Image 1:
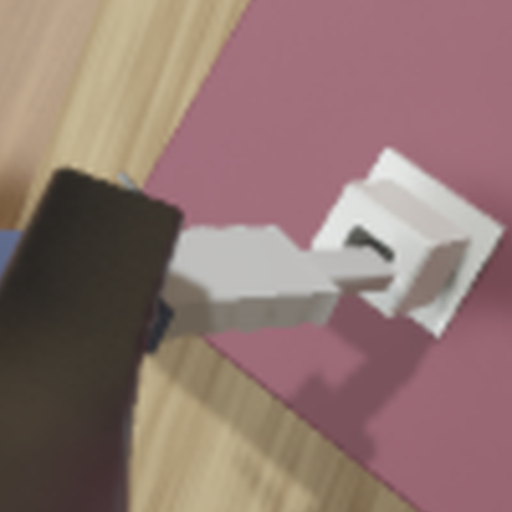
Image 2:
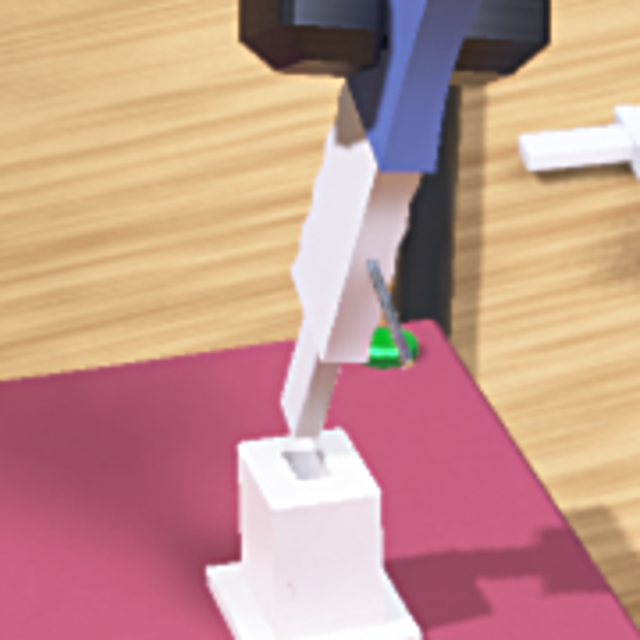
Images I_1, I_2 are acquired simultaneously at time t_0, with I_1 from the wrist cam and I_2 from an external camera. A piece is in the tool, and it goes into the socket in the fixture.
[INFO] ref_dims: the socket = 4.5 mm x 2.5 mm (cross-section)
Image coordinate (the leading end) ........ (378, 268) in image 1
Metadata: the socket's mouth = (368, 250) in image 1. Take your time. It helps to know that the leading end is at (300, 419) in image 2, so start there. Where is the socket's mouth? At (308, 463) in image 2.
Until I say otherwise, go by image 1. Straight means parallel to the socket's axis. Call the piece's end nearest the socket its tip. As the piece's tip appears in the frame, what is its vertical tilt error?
Tip tilted down

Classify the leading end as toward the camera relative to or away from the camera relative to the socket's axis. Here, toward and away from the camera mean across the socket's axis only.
toward

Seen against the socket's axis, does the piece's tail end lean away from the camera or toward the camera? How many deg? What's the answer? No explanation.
19.1° away

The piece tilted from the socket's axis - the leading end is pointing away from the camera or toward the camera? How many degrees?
19.1° toward
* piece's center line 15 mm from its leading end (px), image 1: (245, 277)
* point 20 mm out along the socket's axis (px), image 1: (262, 272)
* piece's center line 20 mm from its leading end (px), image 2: (363, 193)
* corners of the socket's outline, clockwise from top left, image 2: (281, 451), (317, 446), (335, 475), (298, 481)
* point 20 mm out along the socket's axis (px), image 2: (299, 189)
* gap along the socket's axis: 2.1 mm
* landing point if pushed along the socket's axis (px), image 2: (301, 448)
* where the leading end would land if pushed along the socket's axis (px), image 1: (388, 266)
